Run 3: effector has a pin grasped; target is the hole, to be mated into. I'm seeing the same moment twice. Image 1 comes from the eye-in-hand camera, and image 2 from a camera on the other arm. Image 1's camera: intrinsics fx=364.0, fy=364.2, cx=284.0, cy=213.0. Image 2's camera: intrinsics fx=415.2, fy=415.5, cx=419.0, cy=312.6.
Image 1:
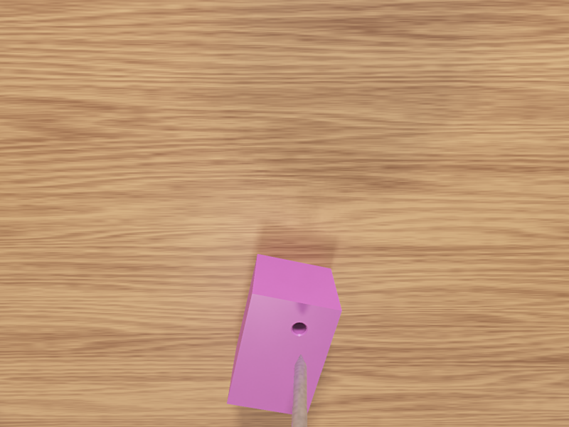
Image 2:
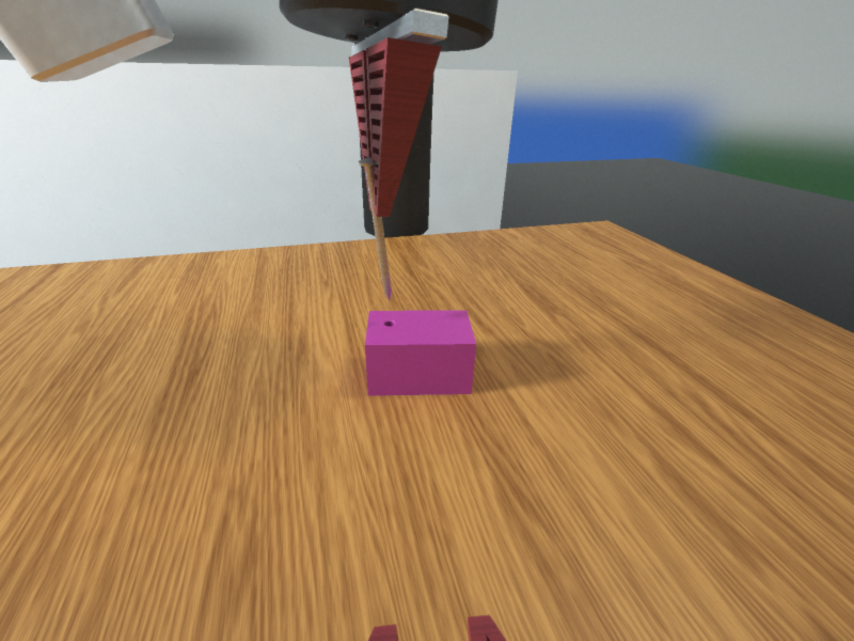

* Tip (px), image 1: (300, 355)
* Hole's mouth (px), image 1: (299, 329)
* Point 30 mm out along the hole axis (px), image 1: (304, 394)
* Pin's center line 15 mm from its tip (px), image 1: (300, 386)
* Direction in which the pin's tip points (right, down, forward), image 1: [0.06, -0.24, 0.97]
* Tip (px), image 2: (389, 300)
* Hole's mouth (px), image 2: (389, 323)
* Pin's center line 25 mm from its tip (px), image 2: (382, 255)
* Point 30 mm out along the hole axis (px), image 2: (388, 270)
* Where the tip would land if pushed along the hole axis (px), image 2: (389, 323)
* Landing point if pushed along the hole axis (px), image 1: (299, 329)
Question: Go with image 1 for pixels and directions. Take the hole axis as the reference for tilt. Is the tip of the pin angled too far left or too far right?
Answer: Too far right
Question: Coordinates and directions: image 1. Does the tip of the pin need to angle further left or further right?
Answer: Further left
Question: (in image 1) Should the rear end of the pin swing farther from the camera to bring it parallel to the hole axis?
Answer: Yes
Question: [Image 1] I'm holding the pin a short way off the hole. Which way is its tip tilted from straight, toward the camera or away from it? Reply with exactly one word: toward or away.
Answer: away
